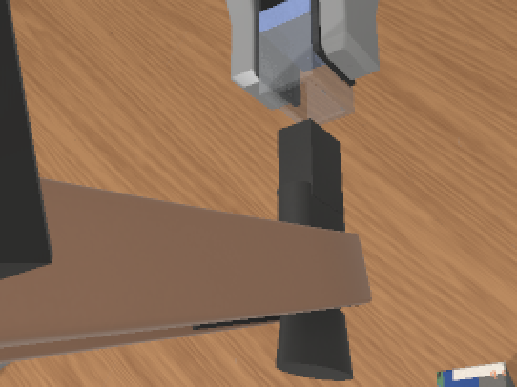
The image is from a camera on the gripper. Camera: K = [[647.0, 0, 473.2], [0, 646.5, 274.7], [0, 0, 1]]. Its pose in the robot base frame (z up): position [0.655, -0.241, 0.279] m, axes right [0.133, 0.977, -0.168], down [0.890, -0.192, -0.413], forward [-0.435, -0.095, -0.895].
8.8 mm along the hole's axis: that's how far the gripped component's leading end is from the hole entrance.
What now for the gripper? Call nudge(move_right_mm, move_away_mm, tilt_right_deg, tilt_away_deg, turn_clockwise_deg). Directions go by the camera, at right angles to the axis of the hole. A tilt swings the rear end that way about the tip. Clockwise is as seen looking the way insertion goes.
nudge(0.0, 0.0, 0, 0, 0)
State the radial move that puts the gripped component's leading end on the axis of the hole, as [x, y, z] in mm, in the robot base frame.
[0.0, 0.0, 0.0]
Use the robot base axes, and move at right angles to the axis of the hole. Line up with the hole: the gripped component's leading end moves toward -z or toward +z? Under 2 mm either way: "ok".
ok
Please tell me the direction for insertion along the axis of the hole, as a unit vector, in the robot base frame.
[-0.99, 0.04, 0.11]
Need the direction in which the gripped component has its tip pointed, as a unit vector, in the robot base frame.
[-0.99, 0.04, 0.11]
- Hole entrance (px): [308, 104]
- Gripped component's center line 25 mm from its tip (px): [312, 231]
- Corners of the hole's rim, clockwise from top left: [272, 96], [310, 81], [343, 111], [307, 124]
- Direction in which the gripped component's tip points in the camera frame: [-0.11, -0.94, 0.33]
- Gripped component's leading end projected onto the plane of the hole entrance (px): [308, 104]
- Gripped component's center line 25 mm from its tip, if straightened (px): [312, 231]
